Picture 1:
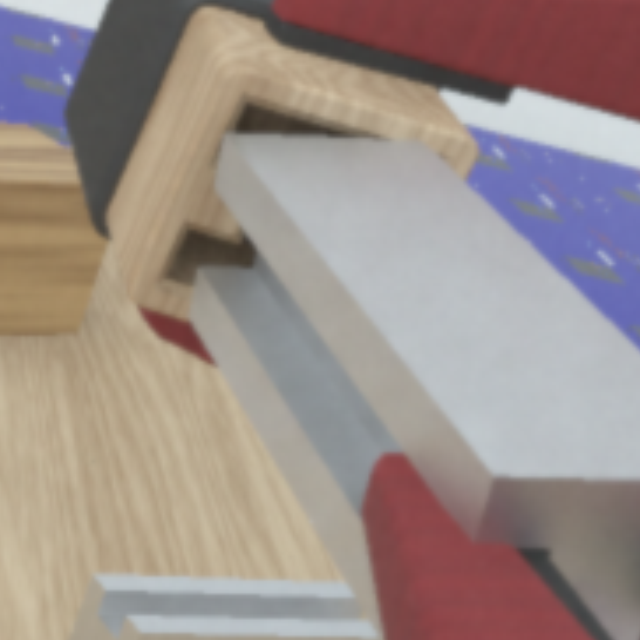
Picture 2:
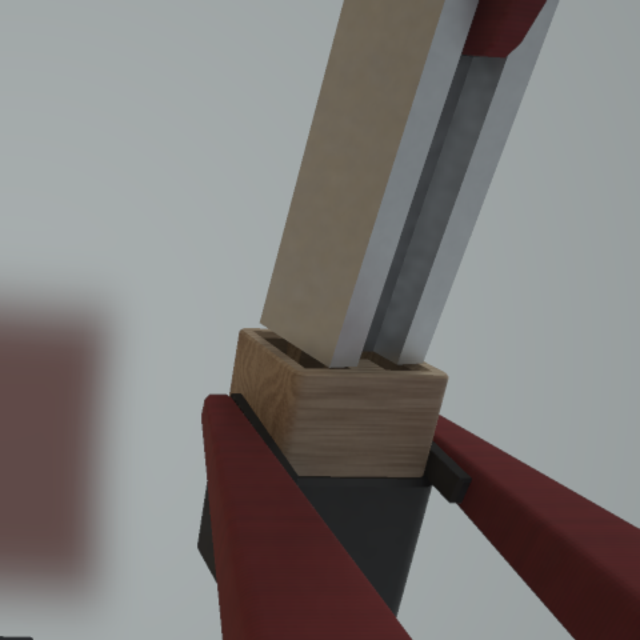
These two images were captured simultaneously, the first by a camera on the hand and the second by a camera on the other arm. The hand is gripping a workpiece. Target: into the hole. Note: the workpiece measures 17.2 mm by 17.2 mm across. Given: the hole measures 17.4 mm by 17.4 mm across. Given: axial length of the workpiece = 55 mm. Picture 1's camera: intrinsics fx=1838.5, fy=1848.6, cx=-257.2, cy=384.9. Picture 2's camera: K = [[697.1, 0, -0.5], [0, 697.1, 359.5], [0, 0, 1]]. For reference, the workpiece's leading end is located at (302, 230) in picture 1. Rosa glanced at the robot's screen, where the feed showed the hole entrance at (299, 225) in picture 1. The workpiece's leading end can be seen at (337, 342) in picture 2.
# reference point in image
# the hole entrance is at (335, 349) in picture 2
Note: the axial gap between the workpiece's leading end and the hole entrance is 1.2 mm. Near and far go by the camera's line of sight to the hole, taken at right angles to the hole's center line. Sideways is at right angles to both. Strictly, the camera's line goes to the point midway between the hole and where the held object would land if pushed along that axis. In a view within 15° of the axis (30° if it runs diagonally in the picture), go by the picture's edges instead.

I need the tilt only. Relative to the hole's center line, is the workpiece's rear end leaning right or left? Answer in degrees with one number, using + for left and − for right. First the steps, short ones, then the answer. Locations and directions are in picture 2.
Tip at (337, 342)
30 mm back along its center line: (398, 147)
If it were straight, that would be at (378, 145)
The difference has a component of 21.0 px right
At about 7.85 px/mm, that's 21.0 / 7.85 = 2.7 mm
Its rear end leans asin(2.7 / 30) = 5° that way, so its tip points left
Final answer: -5
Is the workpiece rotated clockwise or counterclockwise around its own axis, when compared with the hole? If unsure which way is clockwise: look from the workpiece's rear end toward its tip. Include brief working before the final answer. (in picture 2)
Across its tip, its midline runs from (291, 343) to (381, 340)
Matched to the hole, that would run from (285, 338) to (388, 345)
So it's rolled about 13° counterclockwise
Final answer: Counterclockwise
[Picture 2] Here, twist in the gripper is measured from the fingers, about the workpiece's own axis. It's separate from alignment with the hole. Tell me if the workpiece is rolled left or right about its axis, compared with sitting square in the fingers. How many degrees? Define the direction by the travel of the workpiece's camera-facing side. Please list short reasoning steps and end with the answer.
Across its tip, its midline runs from (291, 343) to (381, 340)
Square in the fingers, that would run from (291, 343) to (381, 340)
So it's rolled about 0°
Final answer: 0°
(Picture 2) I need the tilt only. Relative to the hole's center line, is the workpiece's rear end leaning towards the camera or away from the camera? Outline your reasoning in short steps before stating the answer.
If it were straight, the workpiece would be seen about 76° from end-on
It's seen about 72° from end-on
Its rear end leans 76 - 72 = 4° towards the camera, so its tip points away from the camera
Final answer: Towards
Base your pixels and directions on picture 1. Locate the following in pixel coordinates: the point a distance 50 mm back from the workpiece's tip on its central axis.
(559, 557)
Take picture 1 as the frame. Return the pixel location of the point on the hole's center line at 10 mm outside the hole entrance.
(324, 276)
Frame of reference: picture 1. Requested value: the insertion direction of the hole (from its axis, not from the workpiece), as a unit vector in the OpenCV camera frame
[0.06, -0.49, 0.87]
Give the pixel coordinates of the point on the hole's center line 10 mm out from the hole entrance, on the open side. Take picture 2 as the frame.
(348, 288)
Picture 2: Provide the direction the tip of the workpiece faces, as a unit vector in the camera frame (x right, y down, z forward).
[-0.09, 0.91, 0.42]
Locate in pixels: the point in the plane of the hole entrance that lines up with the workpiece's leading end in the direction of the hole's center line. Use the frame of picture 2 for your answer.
(336, 349)
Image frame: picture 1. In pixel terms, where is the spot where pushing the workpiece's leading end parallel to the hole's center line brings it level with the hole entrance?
(300, 225)
